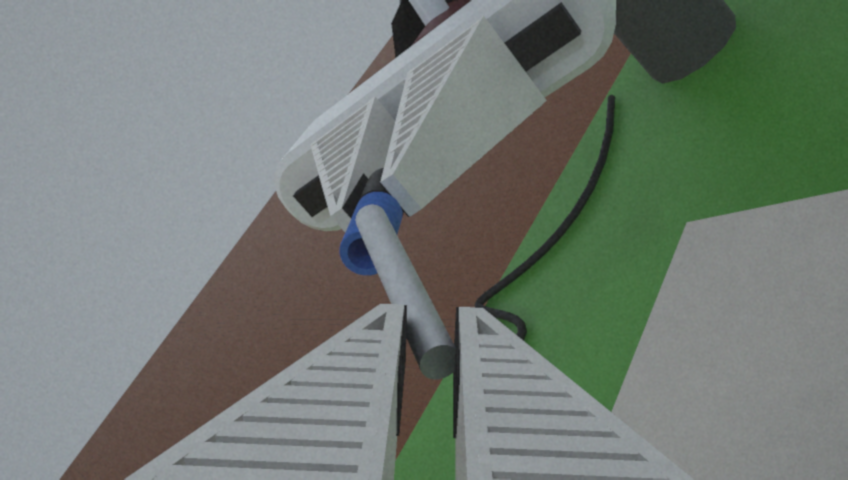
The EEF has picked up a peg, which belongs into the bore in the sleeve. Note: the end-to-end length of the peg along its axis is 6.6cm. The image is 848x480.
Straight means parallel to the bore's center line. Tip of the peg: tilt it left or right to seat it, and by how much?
Right by 20°
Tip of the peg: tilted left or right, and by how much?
Left by 20°
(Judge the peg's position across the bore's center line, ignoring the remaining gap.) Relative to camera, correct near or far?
Far
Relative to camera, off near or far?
Near
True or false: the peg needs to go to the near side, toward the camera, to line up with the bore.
False
